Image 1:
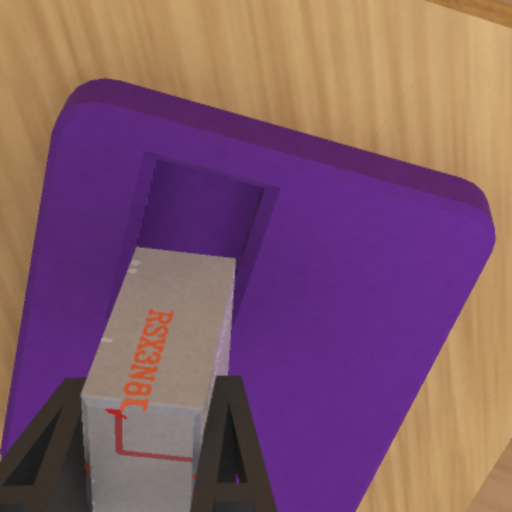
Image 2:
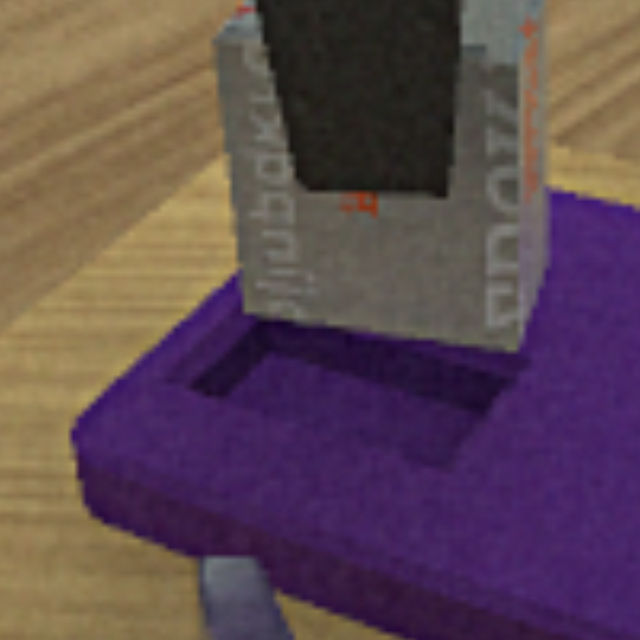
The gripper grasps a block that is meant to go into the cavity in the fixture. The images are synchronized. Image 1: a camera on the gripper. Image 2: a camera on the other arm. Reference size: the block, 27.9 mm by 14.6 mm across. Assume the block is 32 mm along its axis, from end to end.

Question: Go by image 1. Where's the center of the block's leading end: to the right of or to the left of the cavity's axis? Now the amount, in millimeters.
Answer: 2 mm right

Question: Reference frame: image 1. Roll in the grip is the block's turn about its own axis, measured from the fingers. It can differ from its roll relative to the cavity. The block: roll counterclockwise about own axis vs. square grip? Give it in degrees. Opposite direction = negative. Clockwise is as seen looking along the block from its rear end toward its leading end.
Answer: -8

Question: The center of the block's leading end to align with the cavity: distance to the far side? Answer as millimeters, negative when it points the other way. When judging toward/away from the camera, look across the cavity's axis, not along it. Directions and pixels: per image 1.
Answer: -5

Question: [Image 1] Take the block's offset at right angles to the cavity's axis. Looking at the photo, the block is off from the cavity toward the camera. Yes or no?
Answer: No

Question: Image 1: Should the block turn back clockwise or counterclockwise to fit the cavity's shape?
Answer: clockwise

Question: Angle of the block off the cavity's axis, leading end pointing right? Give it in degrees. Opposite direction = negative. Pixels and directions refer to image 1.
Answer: 2

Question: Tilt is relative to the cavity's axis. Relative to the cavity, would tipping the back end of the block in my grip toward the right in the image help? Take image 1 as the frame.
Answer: Yes
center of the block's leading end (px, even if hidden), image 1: [185, 321]
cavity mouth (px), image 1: [188, 256]
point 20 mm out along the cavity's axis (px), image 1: [170, 339]
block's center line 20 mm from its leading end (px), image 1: [160, 413]
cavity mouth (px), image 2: [347, 369]
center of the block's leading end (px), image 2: [397, 297]
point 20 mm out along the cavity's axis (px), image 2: [340, 205]
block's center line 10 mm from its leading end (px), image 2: [394, 214]
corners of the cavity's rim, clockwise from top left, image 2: [183, 374], [267, 295], [511, 363], [441, 456]
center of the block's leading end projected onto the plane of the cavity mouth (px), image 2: [399, 372]
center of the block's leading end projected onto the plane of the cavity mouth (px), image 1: [192, 283]

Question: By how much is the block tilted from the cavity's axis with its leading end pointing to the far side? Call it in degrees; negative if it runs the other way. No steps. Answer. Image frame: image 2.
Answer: 2

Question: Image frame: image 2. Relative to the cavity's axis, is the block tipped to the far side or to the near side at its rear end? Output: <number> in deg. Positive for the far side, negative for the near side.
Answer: -2
